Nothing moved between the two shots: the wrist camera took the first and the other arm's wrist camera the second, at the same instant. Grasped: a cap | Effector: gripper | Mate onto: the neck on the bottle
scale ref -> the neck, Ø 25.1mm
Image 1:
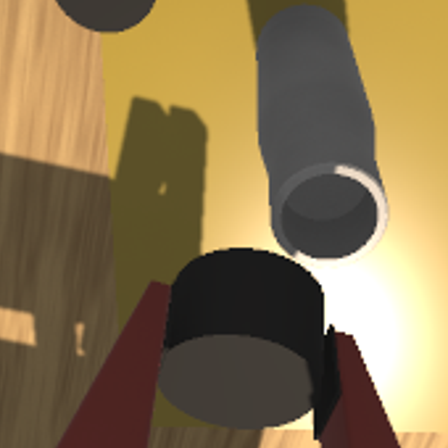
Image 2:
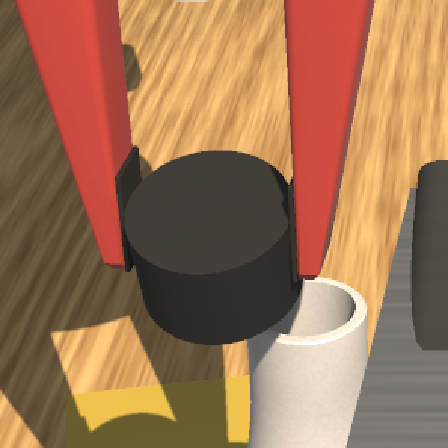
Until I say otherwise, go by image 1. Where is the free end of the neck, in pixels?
(329, 218)
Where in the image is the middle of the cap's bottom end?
(249, 299)
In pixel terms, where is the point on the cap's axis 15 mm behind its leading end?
(241, 359)
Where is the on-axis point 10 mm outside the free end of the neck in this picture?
(333, 241)
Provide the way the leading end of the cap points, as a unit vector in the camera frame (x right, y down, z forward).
[0.10, -0.76, 0.65]
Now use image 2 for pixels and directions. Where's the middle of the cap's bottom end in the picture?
(223, 282)
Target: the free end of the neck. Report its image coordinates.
(306, 308)
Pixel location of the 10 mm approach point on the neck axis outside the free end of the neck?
(304, 267)
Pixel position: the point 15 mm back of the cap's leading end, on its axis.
(213, 231)
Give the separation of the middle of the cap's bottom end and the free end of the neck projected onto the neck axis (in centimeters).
1.52
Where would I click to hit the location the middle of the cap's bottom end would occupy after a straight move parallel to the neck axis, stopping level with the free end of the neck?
(228, 346)
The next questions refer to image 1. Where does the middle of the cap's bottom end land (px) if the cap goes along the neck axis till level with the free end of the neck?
(249, 260)
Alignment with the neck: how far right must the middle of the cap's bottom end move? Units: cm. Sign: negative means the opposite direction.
1.78
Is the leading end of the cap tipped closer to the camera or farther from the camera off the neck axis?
Closer
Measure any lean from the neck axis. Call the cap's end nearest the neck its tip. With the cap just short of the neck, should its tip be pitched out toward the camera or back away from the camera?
Back away from the camera
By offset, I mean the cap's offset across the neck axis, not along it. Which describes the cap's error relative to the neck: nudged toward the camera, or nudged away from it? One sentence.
It's nudged away from the camera.
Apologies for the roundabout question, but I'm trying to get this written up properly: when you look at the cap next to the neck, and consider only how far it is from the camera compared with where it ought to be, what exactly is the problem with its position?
It's too far from the camera
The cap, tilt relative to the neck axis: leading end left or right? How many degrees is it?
6.9° right
